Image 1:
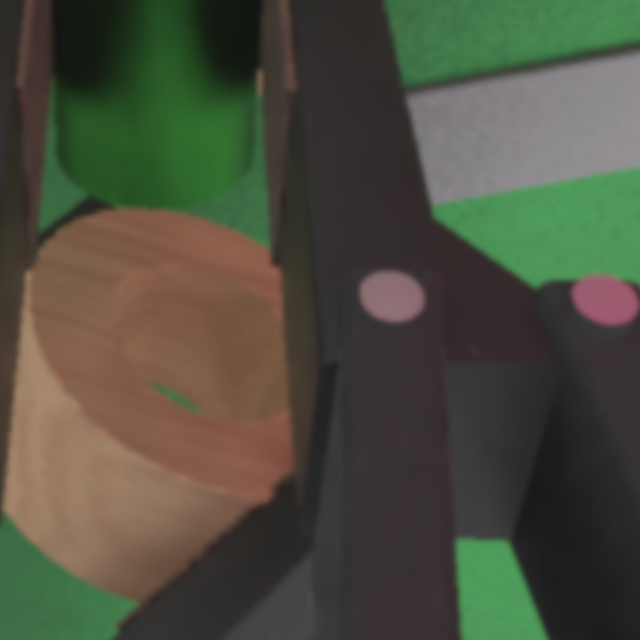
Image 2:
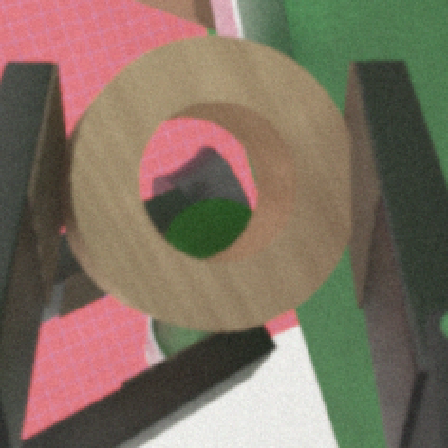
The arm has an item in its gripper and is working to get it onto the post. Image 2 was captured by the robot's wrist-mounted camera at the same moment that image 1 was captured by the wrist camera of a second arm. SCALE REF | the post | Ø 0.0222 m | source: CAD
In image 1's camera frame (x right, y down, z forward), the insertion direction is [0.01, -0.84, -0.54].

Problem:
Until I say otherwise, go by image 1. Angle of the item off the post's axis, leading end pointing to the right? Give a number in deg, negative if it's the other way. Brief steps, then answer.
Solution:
Leading end at (207, 339)
20 mm back along its center line: (145, 449)
If it were straight, that would be at (202, 457)
The difference has a component of 57.4 px to the left
At about 8.05 px/mm, that's 57.4 / 8.05 = 7.1 mm
Its rear end leans asin(7.1 / 20) = 21° that way, so its leading end points to the right
Answer: 21
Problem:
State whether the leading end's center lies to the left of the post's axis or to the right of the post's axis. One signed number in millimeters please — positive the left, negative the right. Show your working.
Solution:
Leading end at (207, 339), post at (155, 146)
Gap along the axis ≈ 24.3 mm
Pushed straight on, it lands at (213, 175)
Its miss has a component of 59.6 px to the right
Scale that way ≈ 9.07 px/mm
Offset = 59.6 / 9.07 = 6.6 mm
Answer: -6.6
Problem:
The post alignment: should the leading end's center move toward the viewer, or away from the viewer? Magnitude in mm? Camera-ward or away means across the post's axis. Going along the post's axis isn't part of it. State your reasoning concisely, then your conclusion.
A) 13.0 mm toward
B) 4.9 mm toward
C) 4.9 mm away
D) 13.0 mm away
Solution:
Image 1: leading end at (207, 339), post at (155, 146)
Image 2: leading end at (188, 189), post at (220, 252)
Let g be the gap along the axis, d the offset away from image 1's camera, and s the offset to the right in image 1
s ≈ 6.6 mm
In image 1 it looks 22.4 mm out along the axis: 0.8 g - 0.6 d + 0.01 s = 22.4
In image 2 it looks 8.8 mm out along the axis: 0.33 g + 0.69 d + 0.64 s = 8.8
Solving: g = 24.2 mm, d = -4.9 mm
Answer: C
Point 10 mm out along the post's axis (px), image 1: (154, 216)
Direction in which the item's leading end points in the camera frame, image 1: [0.36, -0.78, -0.51]
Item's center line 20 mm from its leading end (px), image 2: (219, 181)
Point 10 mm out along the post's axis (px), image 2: (225, 235)
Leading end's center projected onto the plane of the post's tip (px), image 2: (181, 236)
